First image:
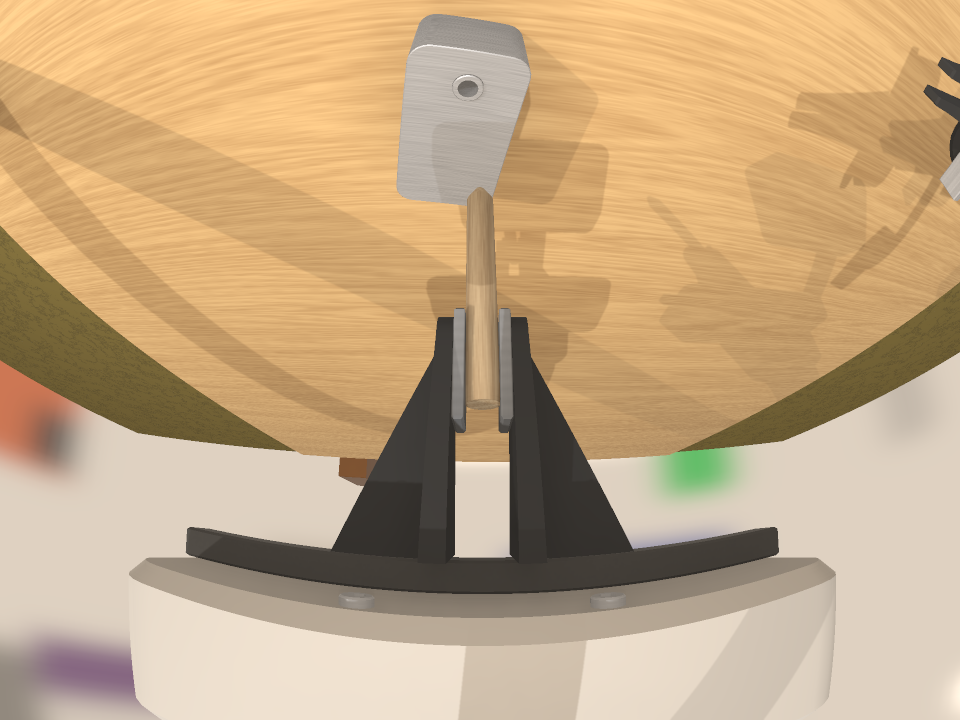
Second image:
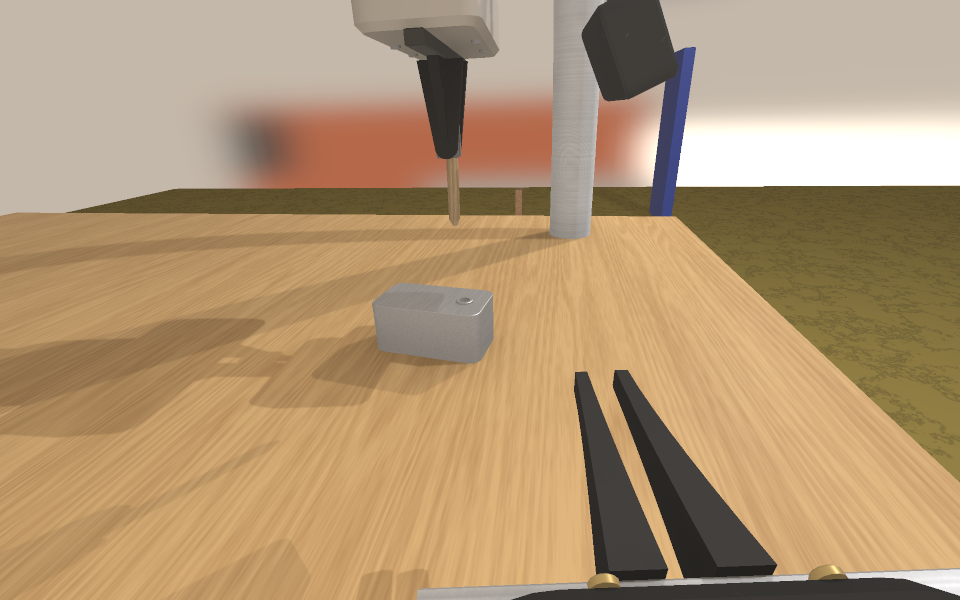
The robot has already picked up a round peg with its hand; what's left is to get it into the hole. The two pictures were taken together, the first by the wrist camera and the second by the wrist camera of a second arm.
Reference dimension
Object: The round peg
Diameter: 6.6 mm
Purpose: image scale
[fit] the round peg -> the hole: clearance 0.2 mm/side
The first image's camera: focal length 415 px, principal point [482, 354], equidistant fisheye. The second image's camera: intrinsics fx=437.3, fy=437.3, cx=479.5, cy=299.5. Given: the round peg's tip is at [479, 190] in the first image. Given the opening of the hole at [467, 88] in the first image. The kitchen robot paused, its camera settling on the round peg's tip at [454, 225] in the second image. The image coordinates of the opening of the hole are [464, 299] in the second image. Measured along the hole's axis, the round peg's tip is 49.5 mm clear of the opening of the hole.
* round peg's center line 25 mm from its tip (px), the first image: [481, 266]
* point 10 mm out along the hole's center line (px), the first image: [467, 103]
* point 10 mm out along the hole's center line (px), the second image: [463, 285]
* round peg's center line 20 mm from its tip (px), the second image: [453, 190]
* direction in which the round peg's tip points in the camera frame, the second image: [0.02, 0.91, 0.41]
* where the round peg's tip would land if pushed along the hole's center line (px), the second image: [459, 302]
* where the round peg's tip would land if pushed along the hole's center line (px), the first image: [479, 96]

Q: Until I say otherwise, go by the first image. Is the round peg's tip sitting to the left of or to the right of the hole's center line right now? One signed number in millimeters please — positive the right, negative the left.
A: 3.9

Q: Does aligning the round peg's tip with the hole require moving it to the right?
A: no

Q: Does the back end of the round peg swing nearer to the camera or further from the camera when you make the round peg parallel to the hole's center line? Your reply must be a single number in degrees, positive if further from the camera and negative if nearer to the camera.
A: 0.8

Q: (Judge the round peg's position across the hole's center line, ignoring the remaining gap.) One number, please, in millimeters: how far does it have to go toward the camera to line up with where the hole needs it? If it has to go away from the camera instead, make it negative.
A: +2.9 mm

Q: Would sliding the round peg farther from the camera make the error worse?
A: Yes

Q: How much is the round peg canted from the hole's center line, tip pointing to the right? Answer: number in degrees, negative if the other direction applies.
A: -0.4
